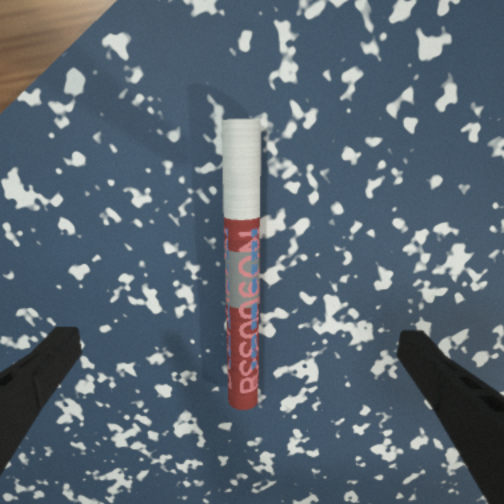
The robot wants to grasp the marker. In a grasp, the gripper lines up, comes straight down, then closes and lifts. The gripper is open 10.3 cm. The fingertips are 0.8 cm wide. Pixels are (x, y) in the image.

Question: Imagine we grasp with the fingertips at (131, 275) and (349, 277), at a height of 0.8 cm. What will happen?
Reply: It's held firmly, and lifts cleanly.
